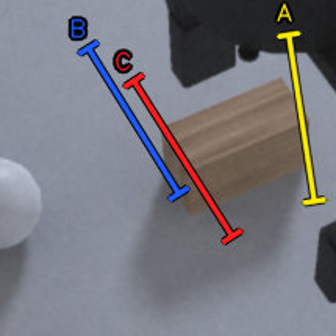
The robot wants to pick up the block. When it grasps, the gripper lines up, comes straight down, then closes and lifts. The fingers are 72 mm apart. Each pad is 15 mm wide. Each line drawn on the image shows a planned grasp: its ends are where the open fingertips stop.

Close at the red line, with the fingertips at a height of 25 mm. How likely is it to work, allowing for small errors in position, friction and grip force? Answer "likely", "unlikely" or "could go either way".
likely
